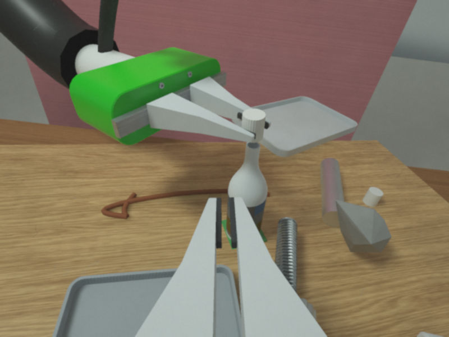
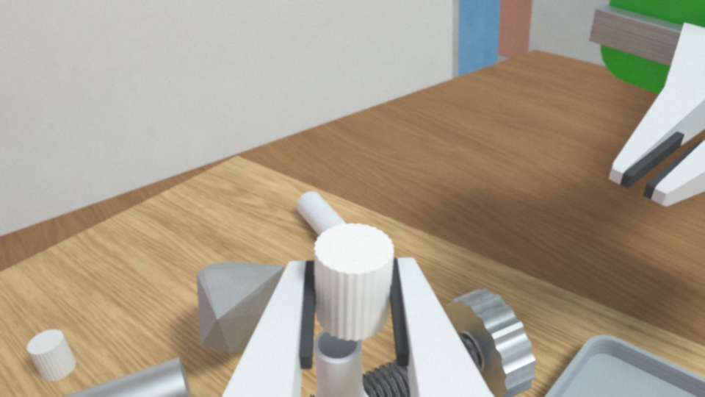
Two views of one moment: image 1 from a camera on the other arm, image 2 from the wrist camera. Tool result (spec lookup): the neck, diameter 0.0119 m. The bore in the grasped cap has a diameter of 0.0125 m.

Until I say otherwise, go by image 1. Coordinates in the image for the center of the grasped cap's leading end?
[252, 136]
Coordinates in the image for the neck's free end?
[253, 144]
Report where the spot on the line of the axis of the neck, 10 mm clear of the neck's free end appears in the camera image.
[254, 134]
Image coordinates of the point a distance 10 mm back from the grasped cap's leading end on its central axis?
[253, 125]
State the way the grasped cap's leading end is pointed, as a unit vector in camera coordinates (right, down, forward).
[-0.01, 0.75, 0.66]
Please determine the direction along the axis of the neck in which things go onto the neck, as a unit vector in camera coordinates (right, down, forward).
[-0.03, 0.77, 0.64]
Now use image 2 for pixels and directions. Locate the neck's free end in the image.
[337, 343]
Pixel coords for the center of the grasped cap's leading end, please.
[352, 312]
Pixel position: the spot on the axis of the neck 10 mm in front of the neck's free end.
[336, 313]
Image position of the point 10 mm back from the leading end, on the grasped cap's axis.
[353, 280]
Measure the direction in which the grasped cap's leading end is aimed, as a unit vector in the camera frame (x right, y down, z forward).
[-0.02, 0.84, 0.55]
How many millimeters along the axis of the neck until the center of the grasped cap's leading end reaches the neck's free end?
10.3 mm
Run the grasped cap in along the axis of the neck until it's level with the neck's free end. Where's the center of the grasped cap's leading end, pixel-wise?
[353, 342]
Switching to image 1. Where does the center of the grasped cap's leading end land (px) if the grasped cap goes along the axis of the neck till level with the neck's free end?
[250, 147]
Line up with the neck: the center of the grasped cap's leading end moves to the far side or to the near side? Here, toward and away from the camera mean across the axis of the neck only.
far side
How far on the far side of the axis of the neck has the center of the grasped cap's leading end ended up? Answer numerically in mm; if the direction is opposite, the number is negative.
-3.3
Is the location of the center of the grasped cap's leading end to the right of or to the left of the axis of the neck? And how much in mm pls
1.8 mm left
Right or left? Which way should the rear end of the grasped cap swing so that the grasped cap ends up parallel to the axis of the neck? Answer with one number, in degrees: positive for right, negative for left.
1
